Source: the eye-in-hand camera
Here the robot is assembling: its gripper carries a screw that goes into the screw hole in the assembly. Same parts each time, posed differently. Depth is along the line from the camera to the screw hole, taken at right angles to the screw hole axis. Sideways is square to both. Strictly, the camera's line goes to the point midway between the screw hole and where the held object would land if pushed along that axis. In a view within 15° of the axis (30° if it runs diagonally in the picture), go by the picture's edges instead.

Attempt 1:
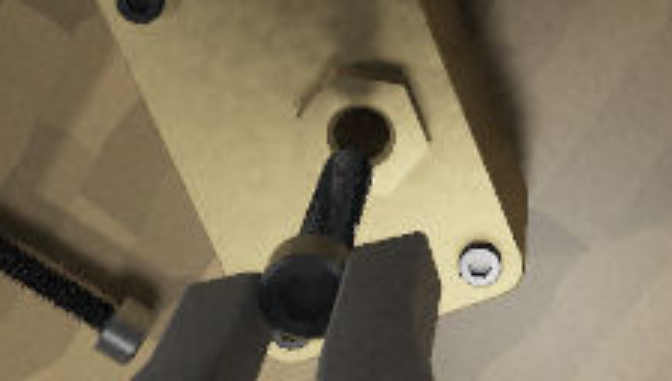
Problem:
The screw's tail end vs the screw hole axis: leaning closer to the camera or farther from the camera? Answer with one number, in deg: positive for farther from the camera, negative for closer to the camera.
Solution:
0.0
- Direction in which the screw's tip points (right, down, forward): [0.02, -0.34, 0.94]

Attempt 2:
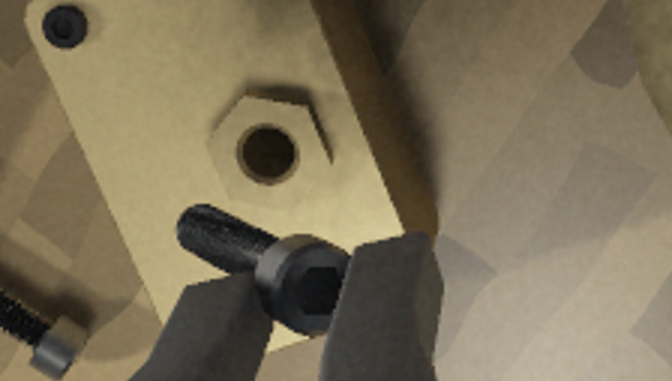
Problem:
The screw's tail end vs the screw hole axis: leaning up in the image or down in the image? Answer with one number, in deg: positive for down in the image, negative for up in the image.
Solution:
-6.5
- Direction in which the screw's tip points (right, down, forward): [-0.48, -0.13, 0.86]

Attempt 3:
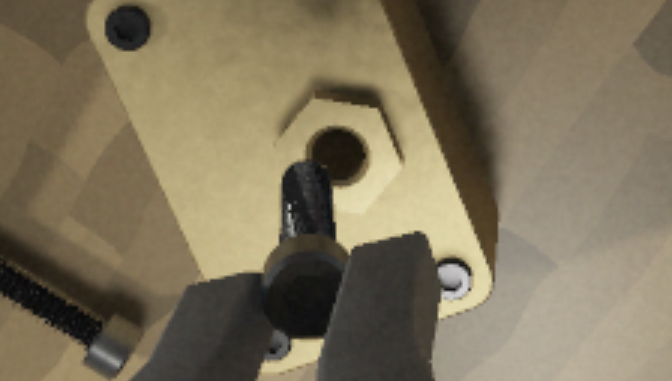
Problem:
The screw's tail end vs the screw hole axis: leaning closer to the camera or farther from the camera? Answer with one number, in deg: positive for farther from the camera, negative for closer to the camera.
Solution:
-4.2
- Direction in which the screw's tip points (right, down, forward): [-0.13, -0.30, 0.95]

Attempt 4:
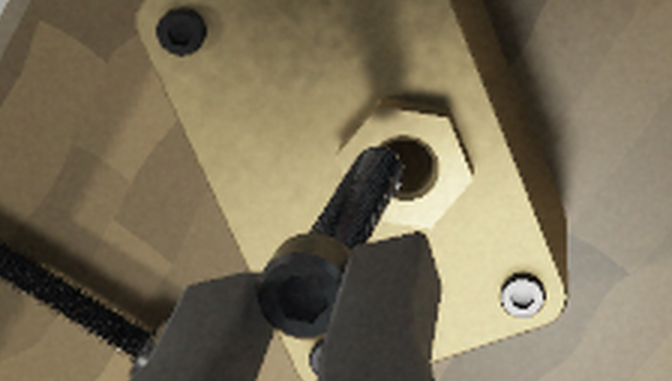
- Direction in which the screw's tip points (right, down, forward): [0.13, -0.34, 0.93]

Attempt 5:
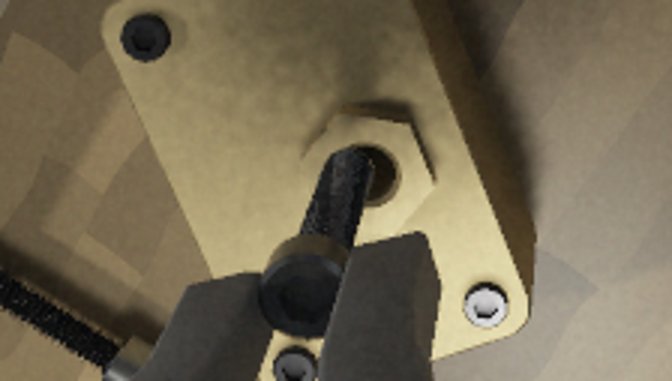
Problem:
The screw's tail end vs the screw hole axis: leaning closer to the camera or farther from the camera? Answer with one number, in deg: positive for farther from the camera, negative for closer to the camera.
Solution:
+1.0
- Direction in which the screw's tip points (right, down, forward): [0.02, -0.34, 0.94]

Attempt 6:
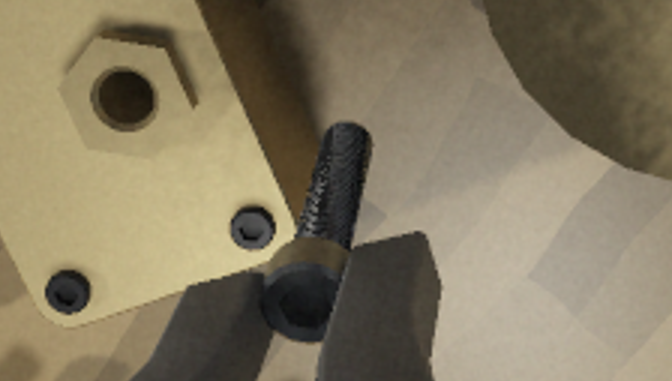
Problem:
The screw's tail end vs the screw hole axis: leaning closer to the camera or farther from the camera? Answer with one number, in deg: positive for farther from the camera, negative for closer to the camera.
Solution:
+5.8
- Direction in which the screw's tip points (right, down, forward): [0.02, -0.45, 0.89]

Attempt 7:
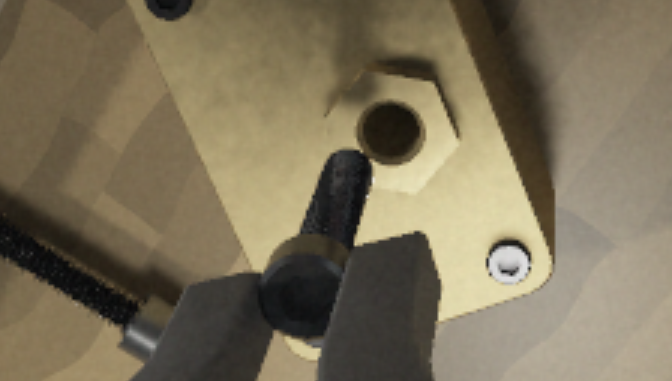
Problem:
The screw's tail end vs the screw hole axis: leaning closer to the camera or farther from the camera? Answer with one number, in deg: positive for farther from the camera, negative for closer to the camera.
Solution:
0.0
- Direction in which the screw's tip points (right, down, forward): [0.02, -0.34, 0.94]

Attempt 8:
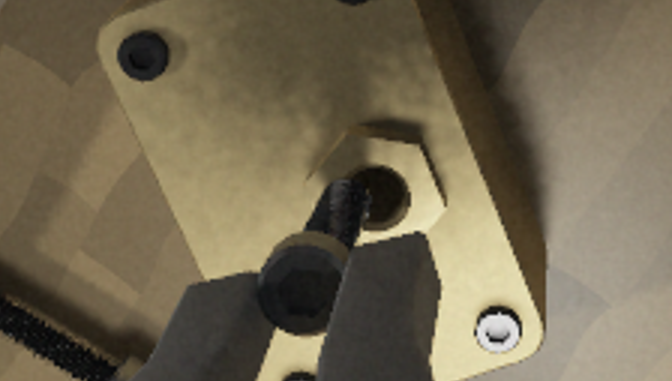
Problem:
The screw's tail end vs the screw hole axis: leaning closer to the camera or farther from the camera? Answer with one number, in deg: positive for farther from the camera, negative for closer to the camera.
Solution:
-6.7
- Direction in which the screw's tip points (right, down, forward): [0.01, -0.22, 0.98]
